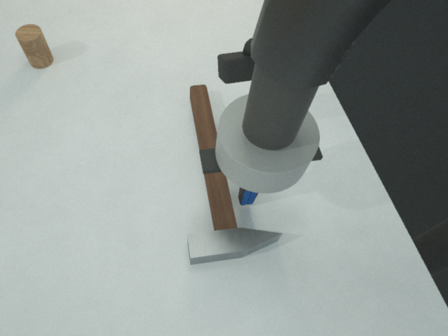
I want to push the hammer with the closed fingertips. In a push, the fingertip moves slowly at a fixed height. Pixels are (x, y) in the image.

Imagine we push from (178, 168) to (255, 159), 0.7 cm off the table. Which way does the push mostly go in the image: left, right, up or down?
right

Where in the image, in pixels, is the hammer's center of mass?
(223, 232)

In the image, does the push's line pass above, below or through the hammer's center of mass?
Above it

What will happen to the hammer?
It slides, and turns clockwise by about 35° (seen from above).
